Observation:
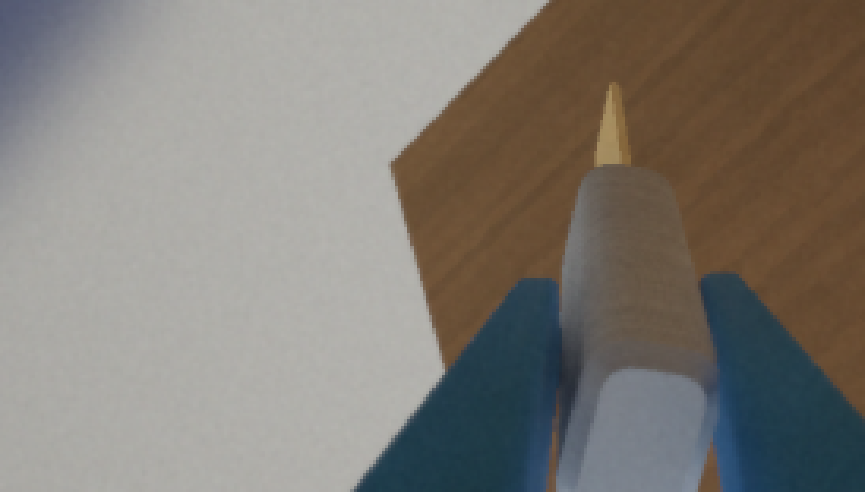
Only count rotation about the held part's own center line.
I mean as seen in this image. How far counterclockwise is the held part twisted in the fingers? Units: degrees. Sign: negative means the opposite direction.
-14.1

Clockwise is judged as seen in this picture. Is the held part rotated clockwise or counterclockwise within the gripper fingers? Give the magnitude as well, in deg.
Clockwise, 14.1 deg

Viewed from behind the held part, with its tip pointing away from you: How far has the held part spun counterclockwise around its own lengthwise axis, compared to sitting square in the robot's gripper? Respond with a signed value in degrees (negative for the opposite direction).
-14.1

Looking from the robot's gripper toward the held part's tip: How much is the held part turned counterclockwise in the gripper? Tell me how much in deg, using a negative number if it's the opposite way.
-14.1
